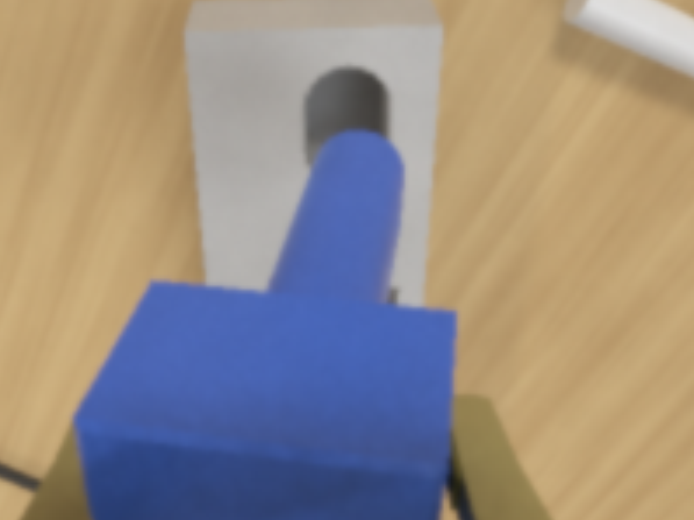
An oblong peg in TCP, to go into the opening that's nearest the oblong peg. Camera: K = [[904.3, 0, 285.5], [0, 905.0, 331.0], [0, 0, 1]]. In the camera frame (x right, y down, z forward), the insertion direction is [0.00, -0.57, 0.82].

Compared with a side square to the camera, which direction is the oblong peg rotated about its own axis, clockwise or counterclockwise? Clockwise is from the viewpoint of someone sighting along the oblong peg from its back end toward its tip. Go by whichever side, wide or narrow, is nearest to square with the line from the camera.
Counterclockwise

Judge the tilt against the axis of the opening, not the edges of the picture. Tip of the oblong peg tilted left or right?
Right

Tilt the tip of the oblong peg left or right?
Left

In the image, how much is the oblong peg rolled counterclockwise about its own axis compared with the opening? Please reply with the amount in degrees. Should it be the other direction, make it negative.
-1

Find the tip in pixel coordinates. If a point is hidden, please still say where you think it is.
(358, 194)

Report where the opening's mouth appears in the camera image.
(347, 131)

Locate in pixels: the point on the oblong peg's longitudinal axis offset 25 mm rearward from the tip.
(340, 260)

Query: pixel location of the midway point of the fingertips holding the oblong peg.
(285, 408)

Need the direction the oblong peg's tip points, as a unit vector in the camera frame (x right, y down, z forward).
[0.18, -0.57, 0.80]

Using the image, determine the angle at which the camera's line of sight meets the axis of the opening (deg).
23

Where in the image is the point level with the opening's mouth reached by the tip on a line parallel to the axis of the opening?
(348, 127)
